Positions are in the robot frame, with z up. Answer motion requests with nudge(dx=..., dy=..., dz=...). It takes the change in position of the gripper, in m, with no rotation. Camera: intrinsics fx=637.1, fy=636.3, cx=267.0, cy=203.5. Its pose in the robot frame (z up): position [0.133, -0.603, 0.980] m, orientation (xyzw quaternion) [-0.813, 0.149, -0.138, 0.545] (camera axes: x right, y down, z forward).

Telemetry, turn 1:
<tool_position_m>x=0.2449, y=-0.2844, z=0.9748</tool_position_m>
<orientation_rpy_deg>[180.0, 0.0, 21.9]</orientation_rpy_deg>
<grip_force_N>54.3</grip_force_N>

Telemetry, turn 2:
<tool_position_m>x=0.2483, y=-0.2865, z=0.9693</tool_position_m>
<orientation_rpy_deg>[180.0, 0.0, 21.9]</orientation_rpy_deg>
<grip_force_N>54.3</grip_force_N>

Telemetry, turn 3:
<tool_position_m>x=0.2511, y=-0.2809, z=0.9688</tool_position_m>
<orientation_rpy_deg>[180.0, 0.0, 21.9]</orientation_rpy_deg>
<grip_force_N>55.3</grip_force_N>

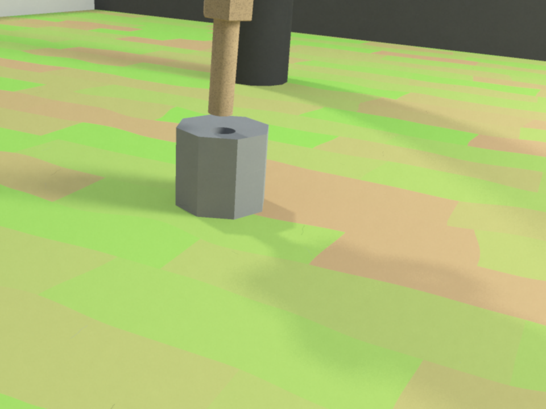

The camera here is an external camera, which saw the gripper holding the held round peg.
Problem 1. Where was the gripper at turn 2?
x=0.2483, y=-0.2865, z=0.9693
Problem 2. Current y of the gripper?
-0.2809
